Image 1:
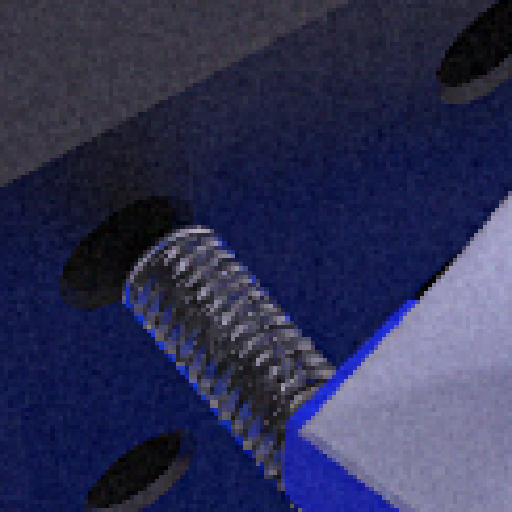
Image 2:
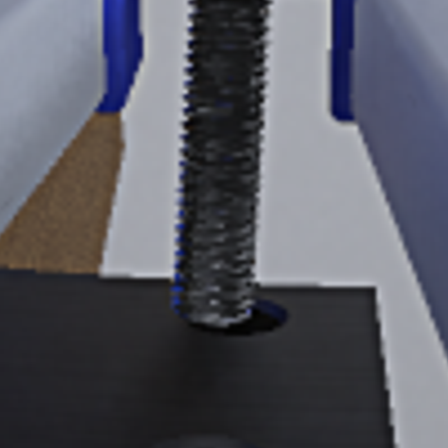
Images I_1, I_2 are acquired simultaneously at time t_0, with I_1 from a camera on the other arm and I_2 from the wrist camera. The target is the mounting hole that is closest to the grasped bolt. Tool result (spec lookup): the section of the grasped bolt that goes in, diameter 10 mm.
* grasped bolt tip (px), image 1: (169, 265)
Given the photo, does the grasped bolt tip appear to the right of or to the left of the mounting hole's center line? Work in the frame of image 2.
left
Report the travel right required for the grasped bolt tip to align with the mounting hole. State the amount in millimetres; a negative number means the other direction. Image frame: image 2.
2.9
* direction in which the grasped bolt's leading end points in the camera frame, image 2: [-0.07, 0.99, 0.08]
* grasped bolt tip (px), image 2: (211, 311)
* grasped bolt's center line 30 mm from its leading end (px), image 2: (226, 70)
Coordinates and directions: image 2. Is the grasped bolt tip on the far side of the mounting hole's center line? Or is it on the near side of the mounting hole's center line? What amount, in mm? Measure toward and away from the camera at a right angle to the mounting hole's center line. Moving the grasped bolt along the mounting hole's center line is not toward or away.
near side, 3.0 mm
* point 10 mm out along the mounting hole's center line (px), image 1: (192, 336)
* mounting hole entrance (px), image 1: (126, 252)
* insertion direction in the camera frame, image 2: [-0.03, 1.00, 0.08]
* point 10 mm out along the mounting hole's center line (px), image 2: (237, 239)
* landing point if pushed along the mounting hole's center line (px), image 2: (211, 323)
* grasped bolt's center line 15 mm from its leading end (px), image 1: (271, 387)
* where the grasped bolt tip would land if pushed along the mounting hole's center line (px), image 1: (158, 253)
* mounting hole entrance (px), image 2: (235, 314)
